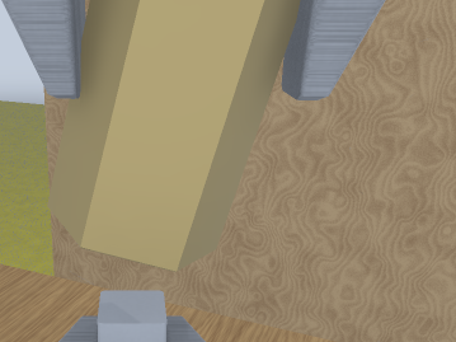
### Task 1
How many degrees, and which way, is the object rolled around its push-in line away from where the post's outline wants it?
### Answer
2° clockwise.

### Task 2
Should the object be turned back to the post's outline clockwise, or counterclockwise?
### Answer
counterclockwise

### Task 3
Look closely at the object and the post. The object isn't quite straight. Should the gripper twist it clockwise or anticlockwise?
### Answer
anticlockwise

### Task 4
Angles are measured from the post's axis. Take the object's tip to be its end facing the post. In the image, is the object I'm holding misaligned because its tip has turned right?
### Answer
No
